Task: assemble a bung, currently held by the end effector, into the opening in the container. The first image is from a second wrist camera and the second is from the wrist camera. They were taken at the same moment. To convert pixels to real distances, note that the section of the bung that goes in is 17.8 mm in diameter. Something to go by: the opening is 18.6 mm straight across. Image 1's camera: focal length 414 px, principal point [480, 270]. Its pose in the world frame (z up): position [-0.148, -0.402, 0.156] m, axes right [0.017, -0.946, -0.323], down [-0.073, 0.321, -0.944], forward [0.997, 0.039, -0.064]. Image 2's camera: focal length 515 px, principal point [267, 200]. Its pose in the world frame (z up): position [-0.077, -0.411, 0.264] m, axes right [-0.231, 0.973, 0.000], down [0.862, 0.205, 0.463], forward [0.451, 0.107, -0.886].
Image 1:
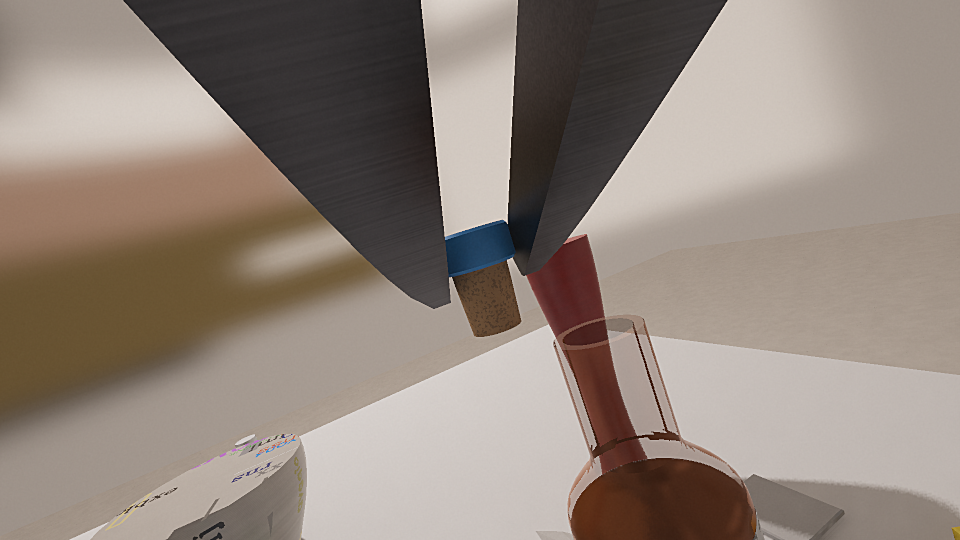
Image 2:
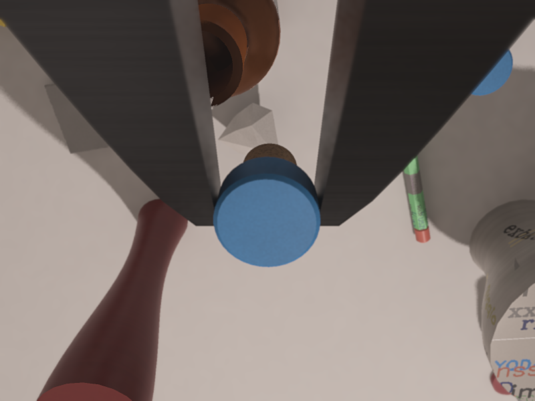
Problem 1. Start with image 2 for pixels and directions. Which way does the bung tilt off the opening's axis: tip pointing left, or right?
right

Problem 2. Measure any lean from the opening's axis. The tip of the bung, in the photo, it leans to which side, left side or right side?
right

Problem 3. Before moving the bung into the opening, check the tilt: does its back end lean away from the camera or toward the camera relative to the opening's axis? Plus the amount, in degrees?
1 degree toward

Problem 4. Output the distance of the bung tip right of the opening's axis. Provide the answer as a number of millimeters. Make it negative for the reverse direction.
24

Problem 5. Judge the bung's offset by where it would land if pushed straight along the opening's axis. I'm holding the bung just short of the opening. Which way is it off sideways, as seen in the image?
Right.

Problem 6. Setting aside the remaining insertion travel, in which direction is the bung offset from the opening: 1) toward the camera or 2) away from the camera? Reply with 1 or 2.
2
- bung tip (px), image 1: [497, 327]
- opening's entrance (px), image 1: [597, 331]
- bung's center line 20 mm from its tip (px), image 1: [479, 268]
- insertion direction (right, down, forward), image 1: [0.32, 0.94, 0.06]
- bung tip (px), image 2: [269, 169]
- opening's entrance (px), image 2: [198, 65]
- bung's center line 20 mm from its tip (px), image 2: [268, 200]
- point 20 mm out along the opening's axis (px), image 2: [188, 85]
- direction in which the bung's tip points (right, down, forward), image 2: [0.03, -0.45, 0.89]
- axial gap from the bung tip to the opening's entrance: 4 mm
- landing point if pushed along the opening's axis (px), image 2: [269, 163]
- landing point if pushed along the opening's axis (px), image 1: [501, 340]
